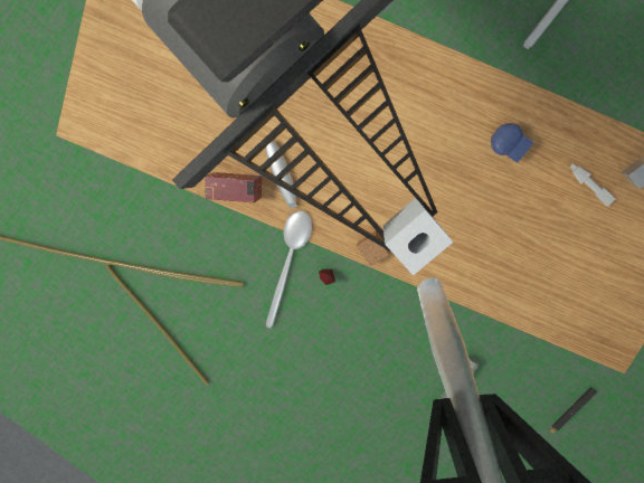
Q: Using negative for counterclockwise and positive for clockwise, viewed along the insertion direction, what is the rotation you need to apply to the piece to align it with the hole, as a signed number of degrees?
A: -16°

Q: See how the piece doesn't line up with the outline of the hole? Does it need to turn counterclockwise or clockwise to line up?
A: counterclockwise

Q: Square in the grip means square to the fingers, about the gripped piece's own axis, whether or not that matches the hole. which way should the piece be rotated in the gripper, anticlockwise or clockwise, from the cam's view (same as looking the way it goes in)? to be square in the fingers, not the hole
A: clockwise

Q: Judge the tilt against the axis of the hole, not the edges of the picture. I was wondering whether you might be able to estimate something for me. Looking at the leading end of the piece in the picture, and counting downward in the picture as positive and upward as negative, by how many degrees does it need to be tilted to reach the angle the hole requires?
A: +3°

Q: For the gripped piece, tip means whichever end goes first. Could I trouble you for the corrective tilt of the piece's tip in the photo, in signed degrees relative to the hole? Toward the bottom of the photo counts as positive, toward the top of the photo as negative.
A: +3°

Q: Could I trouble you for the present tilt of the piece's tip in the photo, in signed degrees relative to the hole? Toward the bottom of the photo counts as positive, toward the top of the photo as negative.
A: -3°

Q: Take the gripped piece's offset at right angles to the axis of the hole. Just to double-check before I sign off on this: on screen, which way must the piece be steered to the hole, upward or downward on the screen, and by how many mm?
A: Upward, 7.7 mm

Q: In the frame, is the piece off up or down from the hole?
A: down

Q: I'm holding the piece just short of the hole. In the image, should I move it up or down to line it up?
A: up
